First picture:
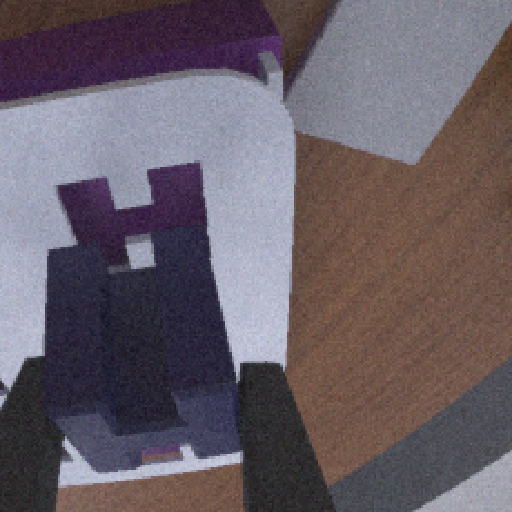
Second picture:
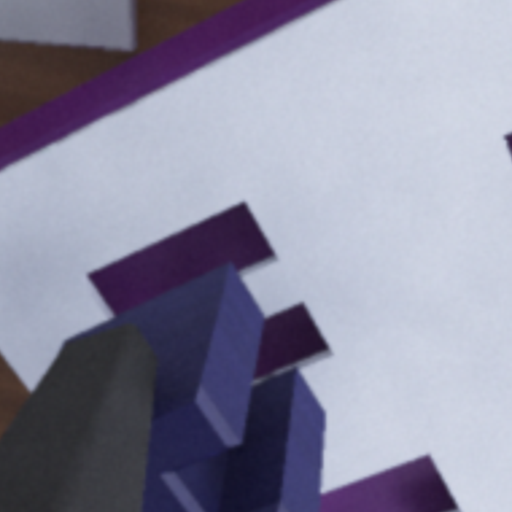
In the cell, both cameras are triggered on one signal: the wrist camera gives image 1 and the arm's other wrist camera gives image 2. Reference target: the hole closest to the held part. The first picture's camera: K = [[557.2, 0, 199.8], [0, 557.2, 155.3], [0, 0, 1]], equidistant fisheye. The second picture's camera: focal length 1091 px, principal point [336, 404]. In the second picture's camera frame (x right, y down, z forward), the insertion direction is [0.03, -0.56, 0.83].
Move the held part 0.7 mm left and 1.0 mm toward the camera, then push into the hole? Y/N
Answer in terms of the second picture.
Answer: Yes. It's already straight, so go ahead.
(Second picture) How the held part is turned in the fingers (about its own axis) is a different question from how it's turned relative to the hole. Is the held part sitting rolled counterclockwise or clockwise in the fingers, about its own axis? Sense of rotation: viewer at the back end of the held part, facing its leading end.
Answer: Counterclockwise
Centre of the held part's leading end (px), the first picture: [138, 280]
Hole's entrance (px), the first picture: [138, 225]
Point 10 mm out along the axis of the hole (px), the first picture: [142, 258]
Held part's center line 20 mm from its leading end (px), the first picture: [147, 364]
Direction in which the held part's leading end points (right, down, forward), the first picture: [-0.15, -0.62, 0.77]
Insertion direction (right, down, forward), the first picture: [-0.15, -0.62, 0.77]
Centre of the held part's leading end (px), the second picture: [198, 373]
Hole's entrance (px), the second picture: [208, 317]
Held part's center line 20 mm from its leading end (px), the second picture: [178, 449]
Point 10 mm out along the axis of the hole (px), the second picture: [200, 347]
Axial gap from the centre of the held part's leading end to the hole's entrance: 15.8 mm
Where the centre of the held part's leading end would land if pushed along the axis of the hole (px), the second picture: [211, 323]
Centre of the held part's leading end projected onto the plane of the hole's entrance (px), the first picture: [133, 225]
